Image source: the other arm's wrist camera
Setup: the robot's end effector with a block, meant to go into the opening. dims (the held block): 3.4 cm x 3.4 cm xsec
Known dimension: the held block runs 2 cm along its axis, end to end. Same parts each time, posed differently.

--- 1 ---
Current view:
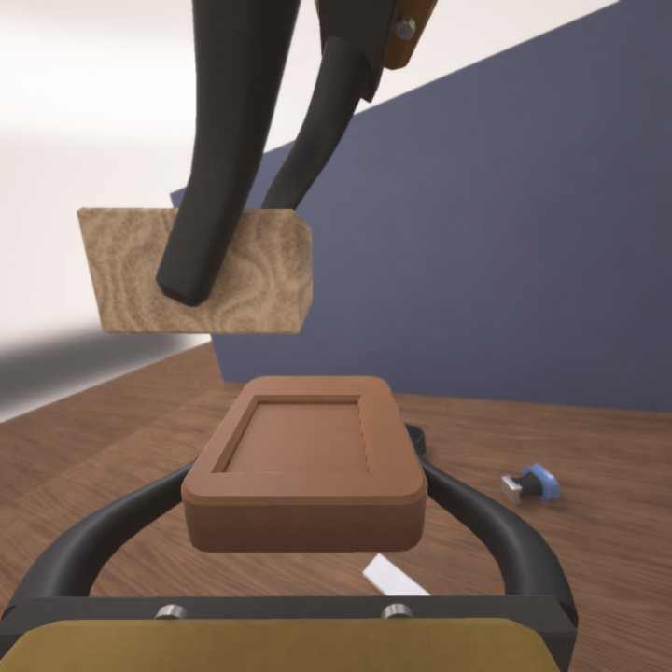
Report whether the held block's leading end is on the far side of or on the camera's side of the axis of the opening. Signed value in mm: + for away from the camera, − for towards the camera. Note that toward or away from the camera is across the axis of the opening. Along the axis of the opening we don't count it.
-17
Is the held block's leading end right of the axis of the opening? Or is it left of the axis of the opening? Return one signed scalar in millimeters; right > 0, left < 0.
-17
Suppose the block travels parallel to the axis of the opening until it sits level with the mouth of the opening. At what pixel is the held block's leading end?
[248, 467]
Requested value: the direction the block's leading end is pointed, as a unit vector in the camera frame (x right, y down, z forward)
[-0.01, 0.96, 0.27]

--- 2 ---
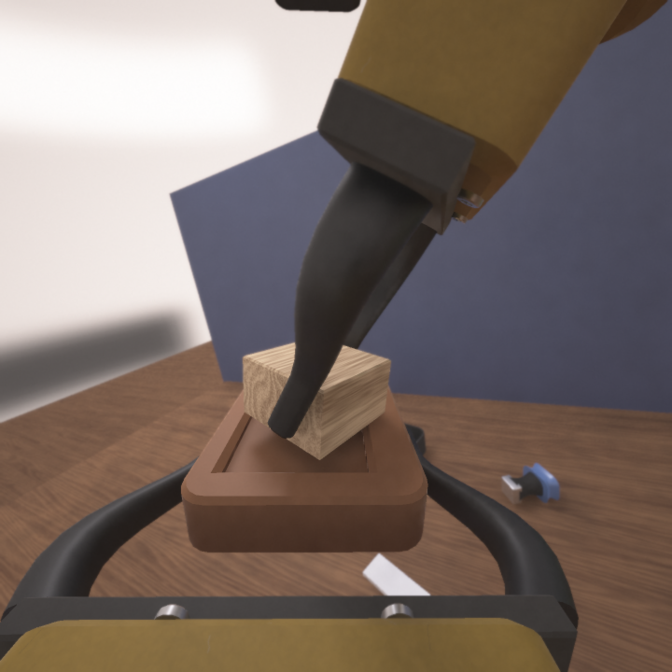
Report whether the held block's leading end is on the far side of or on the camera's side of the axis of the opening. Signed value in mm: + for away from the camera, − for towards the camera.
3
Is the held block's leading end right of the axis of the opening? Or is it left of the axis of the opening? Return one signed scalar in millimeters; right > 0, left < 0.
5
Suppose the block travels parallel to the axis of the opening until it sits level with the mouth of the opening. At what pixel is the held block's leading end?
[316, 420]
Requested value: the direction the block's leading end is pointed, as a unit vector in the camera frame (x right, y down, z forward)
[-0.07, 0.96, 0.28]

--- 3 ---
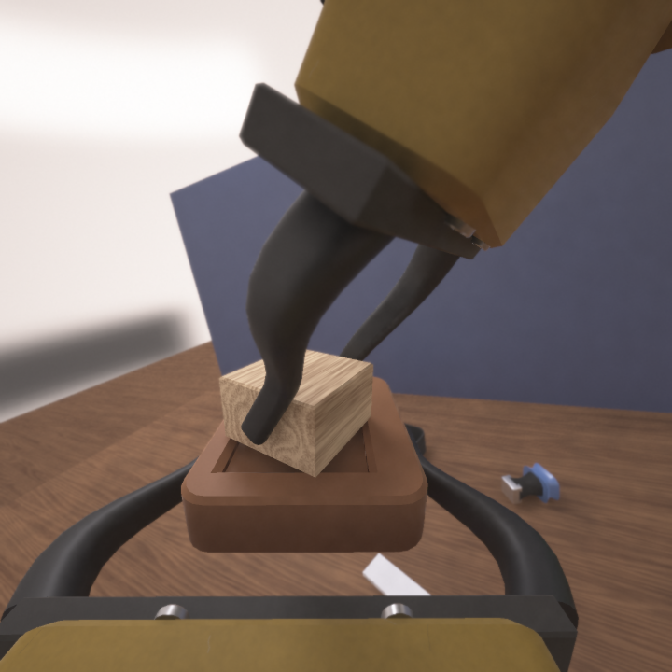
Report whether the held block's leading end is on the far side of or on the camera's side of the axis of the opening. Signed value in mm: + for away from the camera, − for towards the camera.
-1
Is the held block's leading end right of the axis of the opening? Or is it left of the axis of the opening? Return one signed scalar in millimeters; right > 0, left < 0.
0
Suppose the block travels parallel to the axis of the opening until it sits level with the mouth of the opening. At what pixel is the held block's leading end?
[302, 427]
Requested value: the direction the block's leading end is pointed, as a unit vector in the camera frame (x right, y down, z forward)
[0.00, 0.96, 0.28]

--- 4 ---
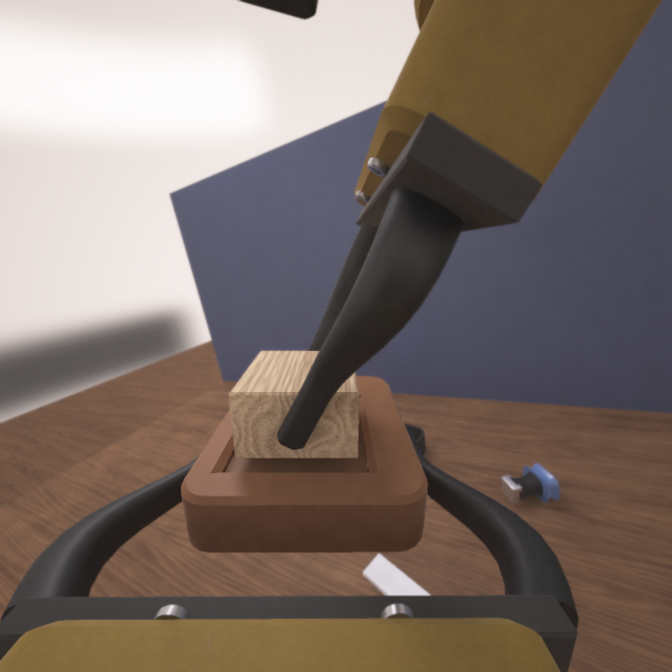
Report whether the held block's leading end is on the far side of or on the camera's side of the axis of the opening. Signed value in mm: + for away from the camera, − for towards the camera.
0
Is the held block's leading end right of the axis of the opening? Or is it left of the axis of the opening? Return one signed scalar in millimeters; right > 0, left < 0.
0
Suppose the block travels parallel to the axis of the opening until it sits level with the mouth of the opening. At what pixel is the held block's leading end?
[302, 425]
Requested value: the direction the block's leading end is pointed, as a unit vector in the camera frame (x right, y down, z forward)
[0.00, 0.96, 0.28]

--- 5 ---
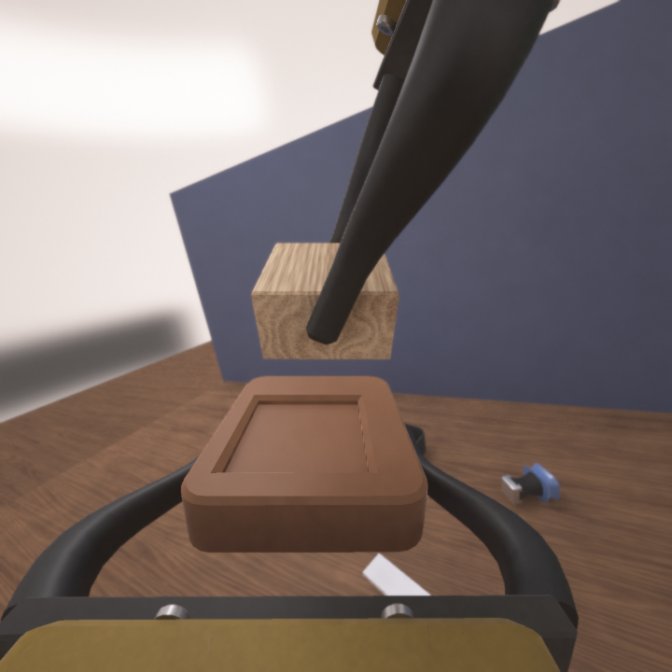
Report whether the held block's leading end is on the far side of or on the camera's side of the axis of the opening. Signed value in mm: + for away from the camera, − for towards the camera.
3
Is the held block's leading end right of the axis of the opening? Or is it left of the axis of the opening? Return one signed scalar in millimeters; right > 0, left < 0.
9
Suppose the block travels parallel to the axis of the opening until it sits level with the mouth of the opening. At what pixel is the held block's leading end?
[328, 419]
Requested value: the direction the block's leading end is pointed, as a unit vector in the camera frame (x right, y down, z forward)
[0.00, 0.81, 0.59]

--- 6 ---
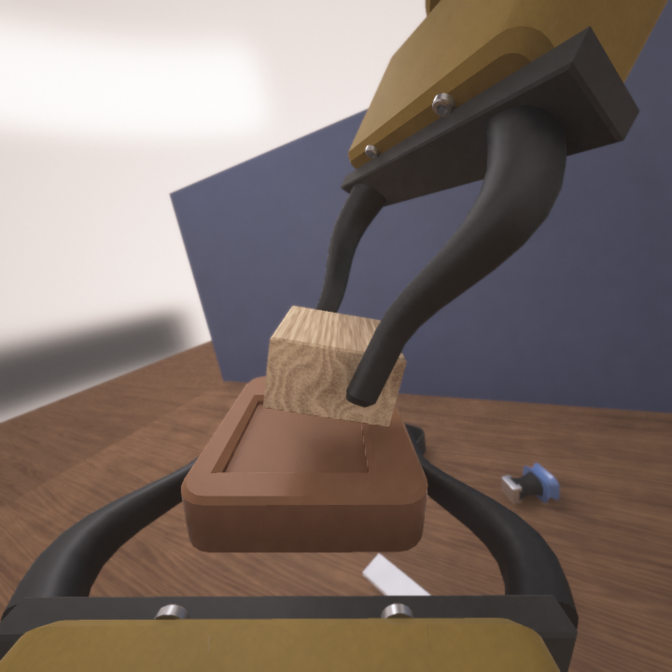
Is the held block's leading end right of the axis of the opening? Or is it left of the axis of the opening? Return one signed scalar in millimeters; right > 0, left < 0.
9
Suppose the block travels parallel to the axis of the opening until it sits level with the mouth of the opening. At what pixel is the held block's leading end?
[328, 425]
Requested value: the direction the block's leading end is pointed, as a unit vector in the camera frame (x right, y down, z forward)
[-0.17, 0.93, 0.33]

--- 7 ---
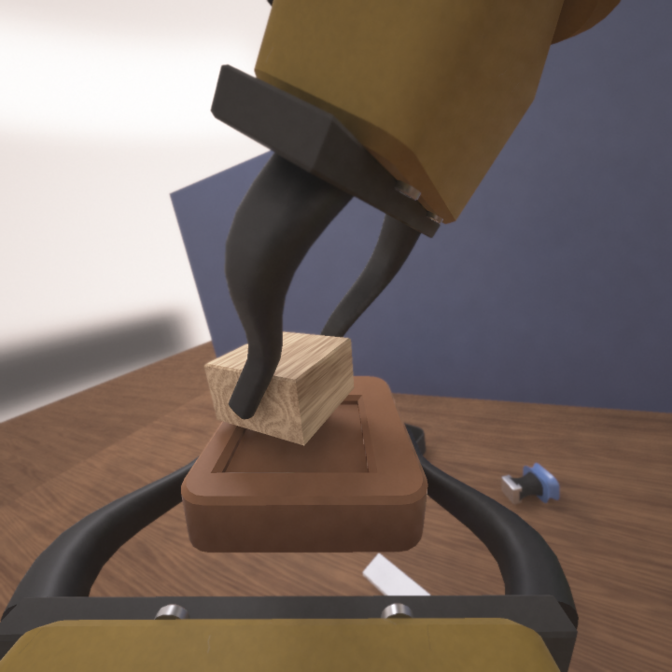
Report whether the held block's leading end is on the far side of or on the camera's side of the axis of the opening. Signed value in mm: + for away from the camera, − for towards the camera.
7
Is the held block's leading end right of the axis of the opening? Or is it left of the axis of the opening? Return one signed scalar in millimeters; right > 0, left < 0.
-4
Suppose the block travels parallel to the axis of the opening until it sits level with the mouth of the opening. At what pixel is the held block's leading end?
[290, 415]
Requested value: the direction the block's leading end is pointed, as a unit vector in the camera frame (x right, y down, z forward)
[0.07, 0.94, 0.32]

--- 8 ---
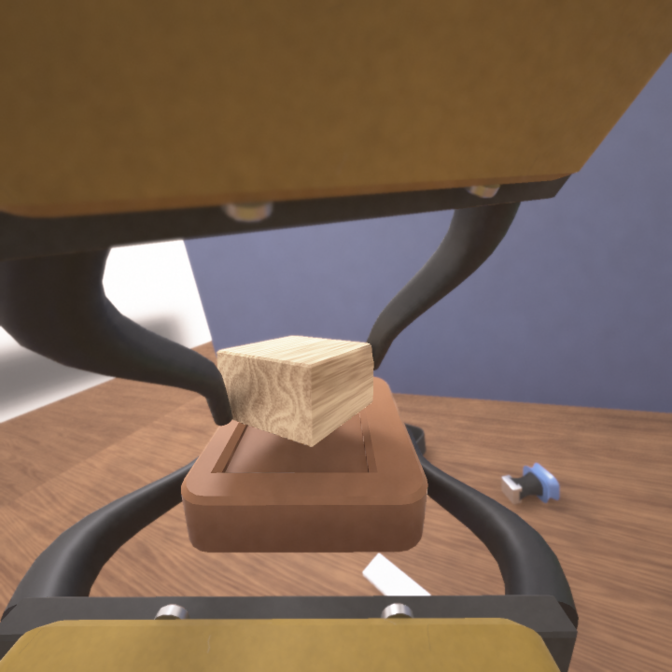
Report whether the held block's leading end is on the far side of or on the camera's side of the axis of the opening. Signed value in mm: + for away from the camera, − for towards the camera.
-3
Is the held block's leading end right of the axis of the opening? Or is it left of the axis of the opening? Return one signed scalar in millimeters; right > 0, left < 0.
0
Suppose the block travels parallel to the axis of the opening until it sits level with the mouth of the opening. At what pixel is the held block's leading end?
[301, 430]
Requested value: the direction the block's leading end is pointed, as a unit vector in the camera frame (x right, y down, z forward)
[0.00, 0.99, 0.15]
